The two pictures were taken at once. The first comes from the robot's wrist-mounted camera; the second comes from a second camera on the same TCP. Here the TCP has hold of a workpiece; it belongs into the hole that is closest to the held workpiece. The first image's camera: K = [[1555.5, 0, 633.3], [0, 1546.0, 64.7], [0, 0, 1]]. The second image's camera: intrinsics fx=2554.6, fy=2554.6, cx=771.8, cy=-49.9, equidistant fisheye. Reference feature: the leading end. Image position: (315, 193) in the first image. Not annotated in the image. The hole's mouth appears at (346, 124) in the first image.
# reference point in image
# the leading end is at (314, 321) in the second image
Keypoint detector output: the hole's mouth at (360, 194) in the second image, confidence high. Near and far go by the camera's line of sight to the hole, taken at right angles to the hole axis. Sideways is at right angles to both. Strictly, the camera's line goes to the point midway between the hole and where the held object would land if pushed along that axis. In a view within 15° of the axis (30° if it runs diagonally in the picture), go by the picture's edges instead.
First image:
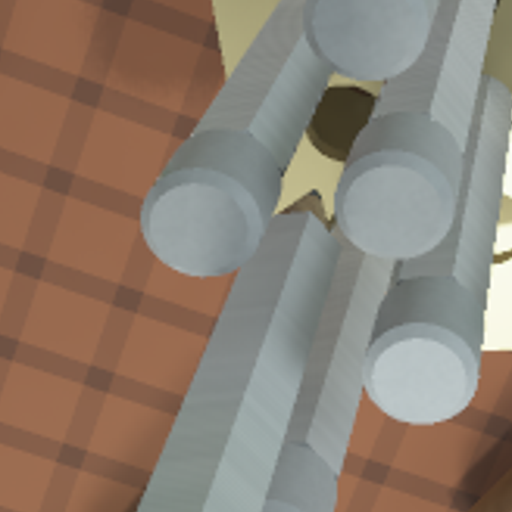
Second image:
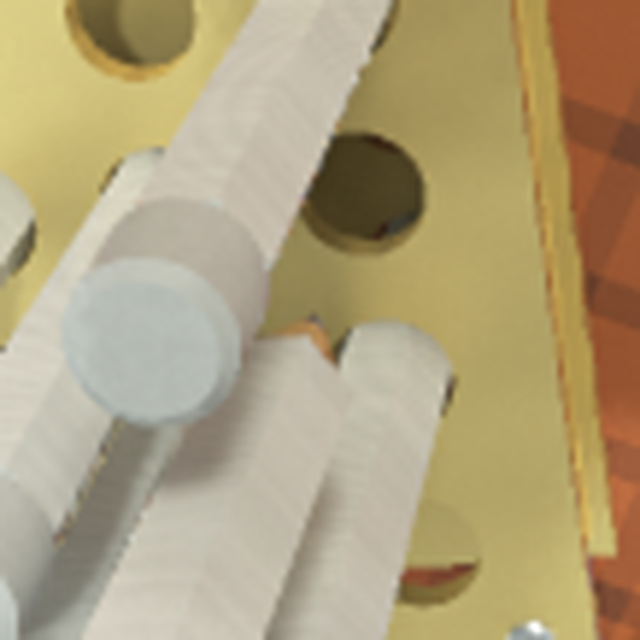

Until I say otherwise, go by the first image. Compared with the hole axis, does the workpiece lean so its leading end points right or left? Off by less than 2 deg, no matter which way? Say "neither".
neither
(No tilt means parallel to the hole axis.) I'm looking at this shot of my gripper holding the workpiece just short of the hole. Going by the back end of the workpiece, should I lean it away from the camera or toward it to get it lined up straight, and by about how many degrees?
Toward the camera, 2°
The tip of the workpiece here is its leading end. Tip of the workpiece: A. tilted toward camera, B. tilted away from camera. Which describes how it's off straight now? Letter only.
A
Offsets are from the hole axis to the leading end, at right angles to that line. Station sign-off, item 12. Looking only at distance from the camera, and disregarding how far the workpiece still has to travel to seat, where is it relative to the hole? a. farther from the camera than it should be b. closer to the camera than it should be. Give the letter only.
b
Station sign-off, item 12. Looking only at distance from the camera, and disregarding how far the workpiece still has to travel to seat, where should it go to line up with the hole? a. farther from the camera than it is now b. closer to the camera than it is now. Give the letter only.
a
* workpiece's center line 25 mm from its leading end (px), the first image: (275, 302)
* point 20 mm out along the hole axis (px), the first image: (320, 186)
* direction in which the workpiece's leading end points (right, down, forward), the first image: [-0.03, -0.36, 0.93]
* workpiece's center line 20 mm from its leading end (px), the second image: (264, 435)
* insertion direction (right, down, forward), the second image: [-0.01, -0.27, 0.96]
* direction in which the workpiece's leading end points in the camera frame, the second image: [0.00, -0.24, 0.97]
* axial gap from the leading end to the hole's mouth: 23.7 mm
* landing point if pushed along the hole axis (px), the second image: (360, 203)
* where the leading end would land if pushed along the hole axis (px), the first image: (346, 118)
